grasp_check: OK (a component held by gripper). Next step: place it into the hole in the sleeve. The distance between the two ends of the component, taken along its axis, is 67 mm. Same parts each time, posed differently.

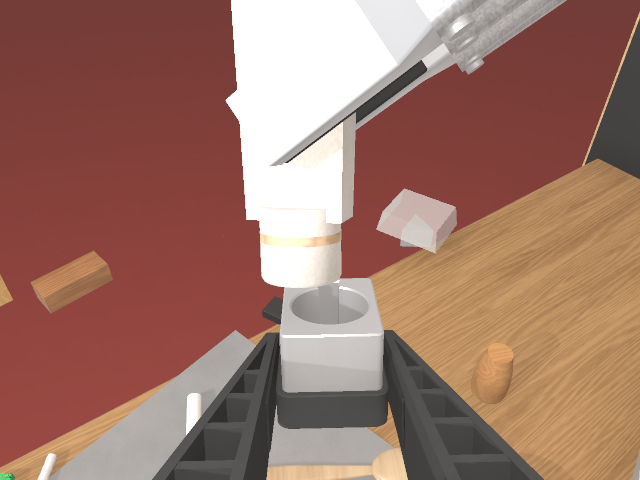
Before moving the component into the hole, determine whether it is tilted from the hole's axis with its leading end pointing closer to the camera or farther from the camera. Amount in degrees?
10 degrees closer

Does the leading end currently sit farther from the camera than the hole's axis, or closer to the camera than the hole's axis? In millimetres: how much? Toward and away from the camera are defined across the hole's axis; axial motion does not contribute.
4.1 mm closer
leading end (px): (301, 277)
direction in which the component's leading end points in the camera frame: [0.01, 0.98, 0.20]
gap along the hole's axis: 9.2 mm

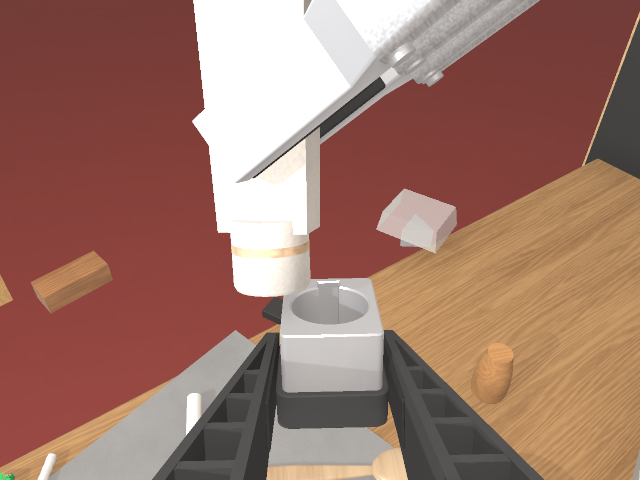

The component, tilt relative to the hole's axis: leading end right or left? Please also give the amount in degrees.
1 degree right

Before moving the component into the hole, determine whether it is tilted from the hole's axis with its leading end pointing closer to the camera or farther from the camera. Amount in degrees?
10 degrees closer

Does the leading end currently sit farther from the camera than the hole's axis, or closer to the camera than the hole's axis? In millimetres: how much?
1.0 mm farther
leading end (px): (272, 285)
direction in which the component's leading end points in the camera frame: [0.03, 0.98, 0.20]
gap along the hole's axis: 4.9 mm

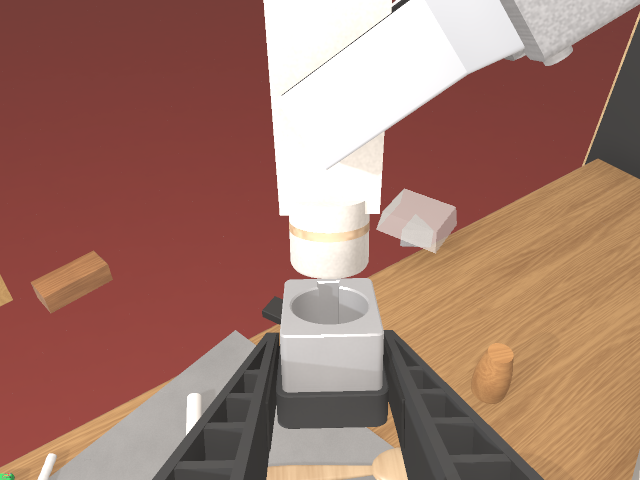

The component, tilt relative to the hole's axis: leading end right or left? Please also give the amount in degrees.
0 degrees

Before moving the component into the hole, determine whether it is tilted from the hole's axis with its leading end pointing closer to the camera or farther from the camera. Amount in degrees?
0 degrees

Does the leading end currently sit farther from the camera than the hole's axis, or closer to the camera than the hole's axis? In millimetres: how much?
0.0 mm
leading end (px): (329, 263)
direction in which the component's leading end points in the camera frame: [0.02, 0.93, 0.37]
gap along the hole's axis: 10.8 mm

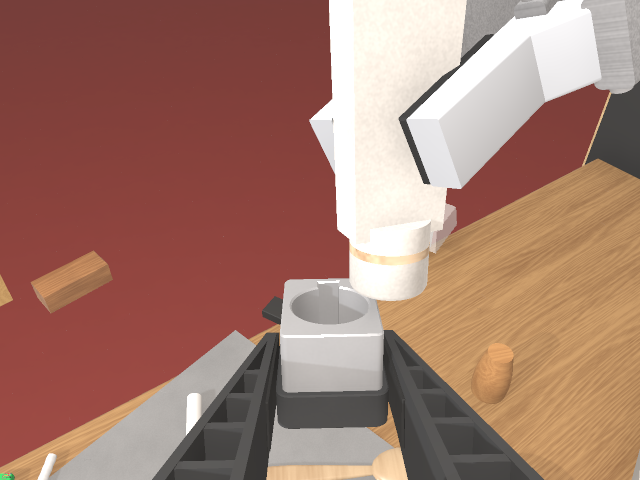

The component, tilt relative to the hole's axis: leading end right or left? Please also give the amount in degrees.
0 degrees

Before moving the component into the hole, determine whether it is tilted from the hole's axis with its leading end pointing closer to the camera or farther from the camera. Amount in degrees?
0 degrees
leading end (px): (387, 283)
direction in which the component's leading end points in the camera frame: [0.02, 0.93, 0.37]
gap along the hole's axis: 5.4 mm

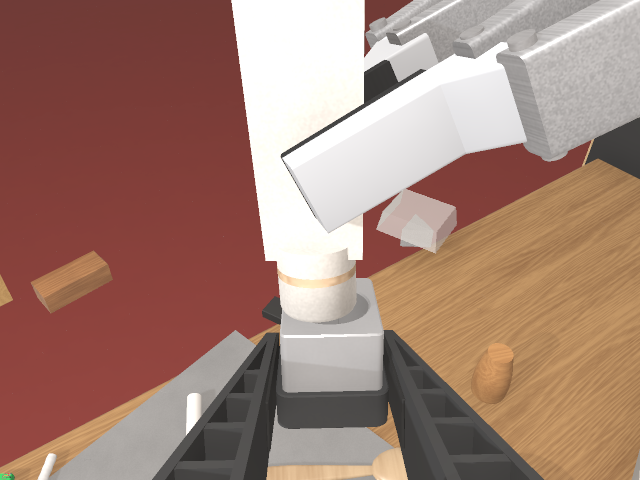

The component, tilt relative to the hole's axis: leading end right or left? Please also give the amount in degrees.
2 degrees right

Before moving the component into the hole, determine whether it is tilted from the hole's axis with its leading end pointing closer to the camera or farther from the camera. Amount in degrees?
1 degree farther

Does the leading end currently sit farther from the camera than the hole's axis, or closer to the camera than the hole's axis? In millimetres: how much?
0.8 mm closer
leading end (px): (318, 303)
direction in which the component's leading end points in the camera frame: [0.05, 0.92, 0.38]
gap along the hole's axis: 0.5 mm

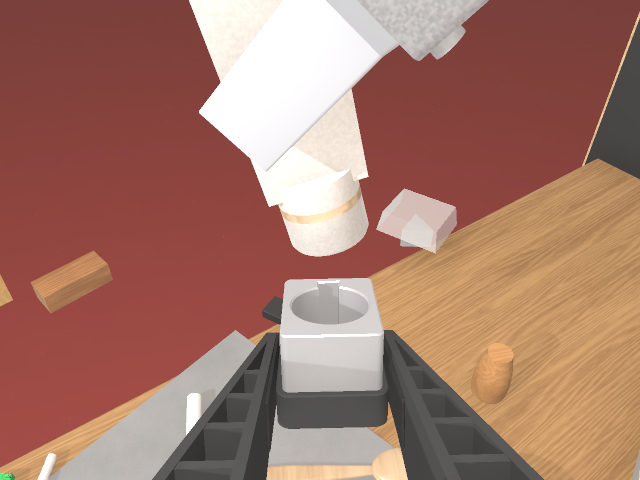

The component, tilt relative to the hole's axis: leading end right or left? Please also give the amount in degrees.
13 degrees right

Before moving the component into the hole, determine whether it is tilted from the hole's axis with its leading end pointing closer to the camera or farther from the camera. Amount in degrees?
12 degrees farther

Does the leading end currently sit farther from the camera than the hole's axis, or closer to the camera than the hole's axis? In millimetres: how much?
0.0 mm
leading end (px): (330, 233)
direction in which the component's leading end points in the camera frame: [0.25, 0.81, 0.53]
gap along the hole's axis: 18.2 mm

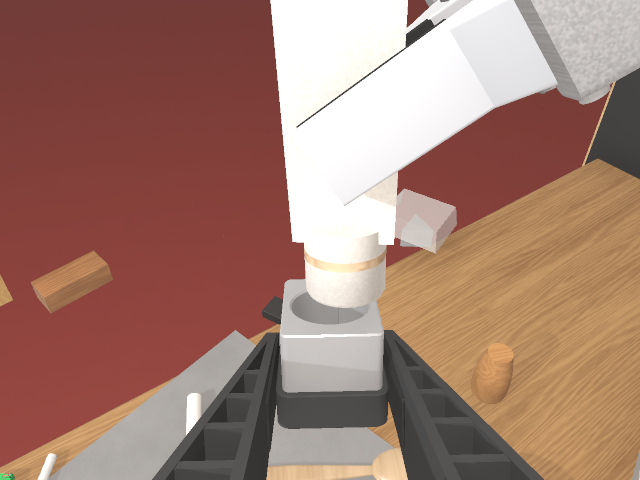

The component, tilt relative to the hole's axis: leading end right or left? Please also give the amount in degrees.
1 degree right

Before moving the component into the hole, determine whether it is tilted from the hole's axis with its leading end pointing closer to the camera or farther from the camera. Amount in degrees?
3 degrees farther

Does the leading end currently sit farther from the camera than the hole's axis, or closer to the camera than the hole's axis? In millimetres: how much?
3.6 mm closer
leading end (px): (345, 288)
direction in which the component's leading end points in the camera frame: [0.03, 0.91, 0.41]
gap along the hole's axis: 6.0 mm

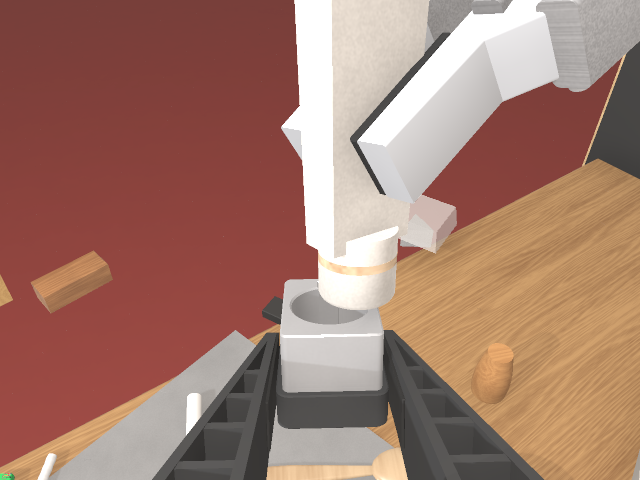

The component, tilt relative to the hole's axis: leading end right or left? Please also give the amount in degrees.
1 degree left

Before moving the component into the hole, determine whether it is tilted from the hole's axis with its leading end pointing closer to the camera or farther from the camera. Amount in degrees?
2 degrees farther
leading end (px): (356, 291)
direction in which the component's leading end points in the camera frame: [0.00, 0.92, 0.40]
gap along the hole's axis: 3.3 mm
